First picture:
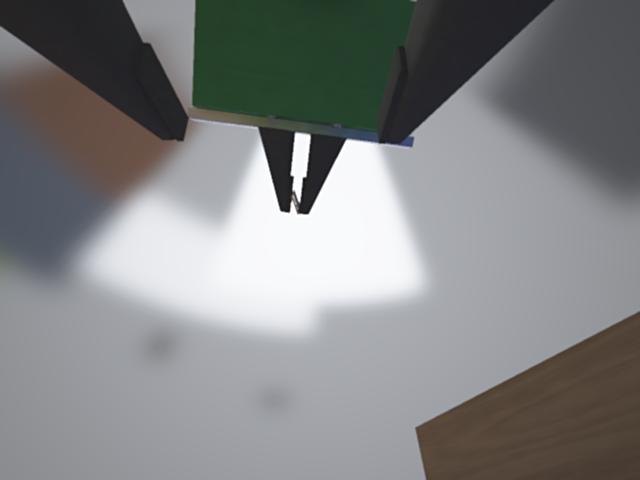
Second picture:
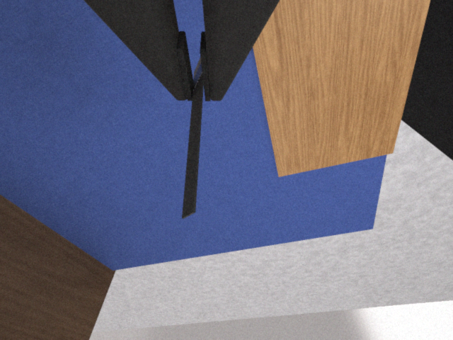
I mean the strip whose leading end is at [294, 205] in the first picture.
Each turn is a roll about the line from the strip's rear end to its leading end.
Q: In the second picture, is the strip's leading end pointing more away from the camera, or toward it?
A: Away
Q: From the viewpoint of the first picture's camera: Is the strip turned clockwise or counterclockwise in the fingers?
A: Counterclockwise
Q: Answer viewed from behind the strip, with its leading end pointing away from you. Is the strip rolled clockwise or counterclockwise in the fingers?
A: Clockwise
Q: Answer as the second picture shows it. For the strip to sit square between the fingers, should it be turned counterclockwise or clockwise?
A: Counterclockwise
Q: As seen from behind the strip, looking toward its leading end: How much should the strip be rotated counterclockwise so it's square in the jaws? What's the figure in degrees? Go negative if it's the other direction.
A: +25
